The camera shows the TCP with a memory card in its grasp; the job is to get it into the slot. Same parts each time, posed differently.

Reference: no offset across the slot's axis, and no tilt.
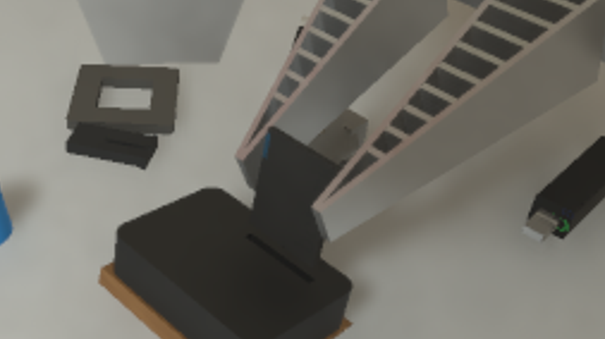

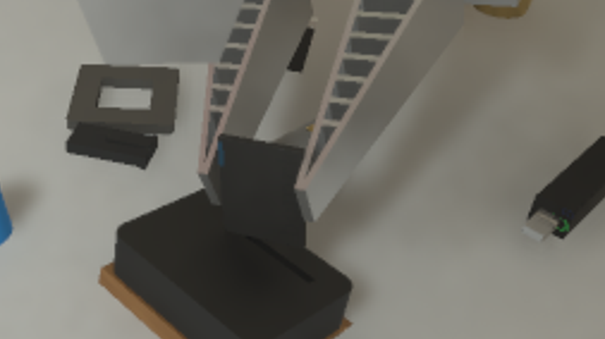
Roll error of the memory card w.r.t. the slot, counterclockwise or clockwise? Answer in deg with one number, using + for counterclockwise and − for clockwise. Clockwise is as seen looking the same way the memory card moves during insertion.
+21
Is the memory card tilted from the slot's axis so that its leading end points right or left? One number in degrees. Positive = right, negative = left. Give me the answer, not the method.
+11

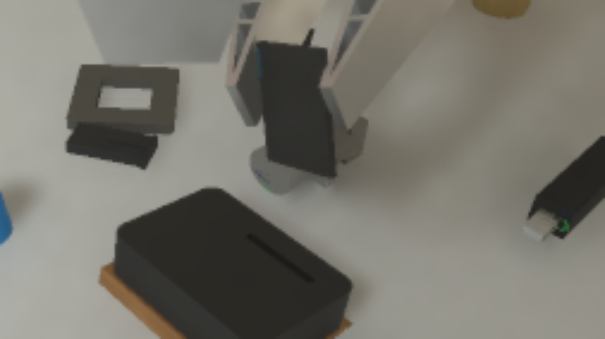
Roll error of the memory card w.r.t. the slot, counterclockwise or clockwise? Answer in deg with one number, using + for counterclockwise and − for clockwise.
-8
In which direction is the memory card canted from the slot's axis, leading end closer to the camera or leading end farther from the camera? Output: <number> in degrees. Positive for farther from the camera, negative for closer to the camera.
-12
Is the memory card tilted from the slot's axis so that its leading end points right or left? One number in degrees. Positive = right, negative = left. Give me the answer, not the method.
+17

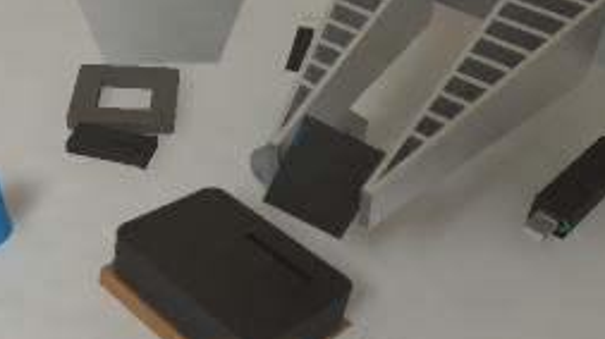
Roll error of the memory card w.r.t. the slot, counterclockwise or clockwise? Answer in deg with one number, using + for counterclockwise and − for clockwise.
+27
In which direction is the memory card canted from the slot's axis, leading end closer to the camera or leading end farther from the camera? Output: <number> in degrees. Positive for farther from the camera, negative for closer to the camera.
+8
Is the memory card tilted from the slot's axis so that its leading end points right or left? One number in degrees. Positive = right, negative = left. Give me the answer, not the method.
-11

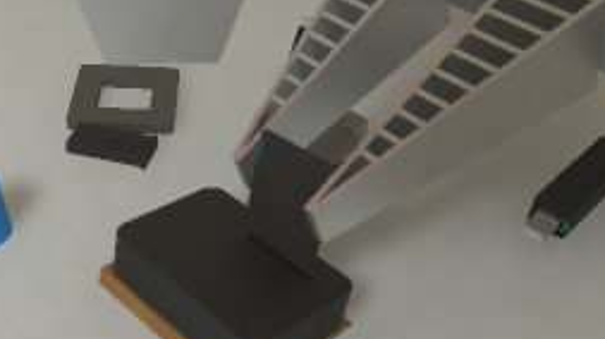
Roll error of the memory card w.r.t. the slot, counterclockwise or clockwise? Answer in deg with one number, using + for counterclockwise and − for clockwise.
+4
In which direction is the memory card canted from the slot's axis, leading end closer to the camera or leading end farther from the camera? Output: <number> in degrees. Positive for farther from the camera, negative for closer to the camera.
0
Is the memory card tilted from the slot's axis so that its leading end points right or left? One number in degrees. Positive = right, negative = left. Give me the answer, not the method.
0

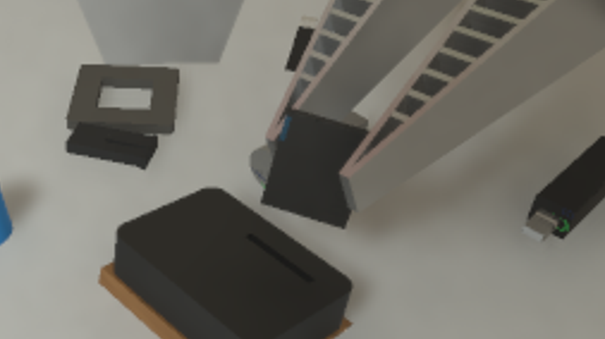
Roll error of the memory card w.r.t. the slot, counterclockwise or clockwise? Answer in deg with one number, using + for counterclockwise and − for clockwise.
+33
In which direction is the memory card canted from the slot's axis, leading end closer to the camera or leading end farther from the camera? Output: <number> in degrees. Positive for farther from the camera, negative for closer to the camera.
+5
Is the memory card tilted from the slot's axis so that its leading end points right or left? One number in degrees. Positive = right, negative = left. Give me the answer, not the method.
-4

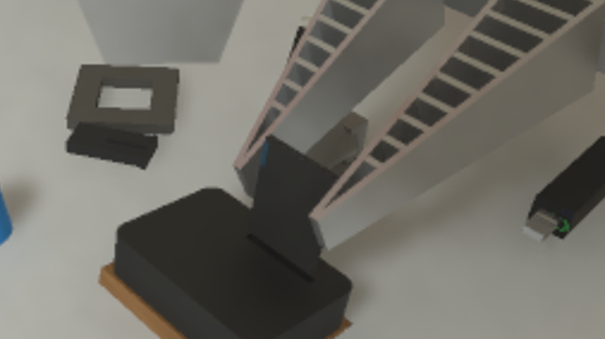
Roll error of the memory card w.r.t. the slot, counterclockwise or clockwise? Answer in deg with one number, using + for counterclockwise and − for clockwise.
0
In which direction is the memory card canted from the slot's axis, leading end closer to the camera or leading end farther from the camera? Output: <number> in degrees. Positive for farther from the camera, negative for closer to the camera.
0
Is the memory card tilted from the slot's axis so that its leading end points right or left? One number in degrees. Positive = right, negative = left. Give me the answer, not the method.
0

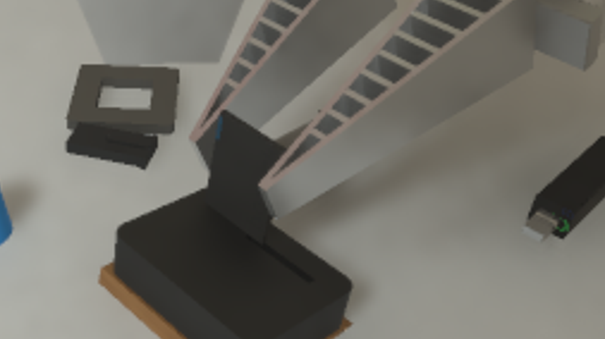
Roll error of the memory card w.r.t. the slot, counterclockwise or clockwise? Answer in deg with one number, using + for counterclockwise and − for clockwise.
0
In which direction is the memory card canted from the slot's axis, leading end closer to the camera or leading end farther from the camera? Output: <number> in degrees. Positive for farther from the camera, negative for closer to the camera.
+1
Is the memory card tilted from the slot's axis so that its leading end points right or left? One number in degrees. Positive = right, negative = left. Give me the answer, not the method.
-1
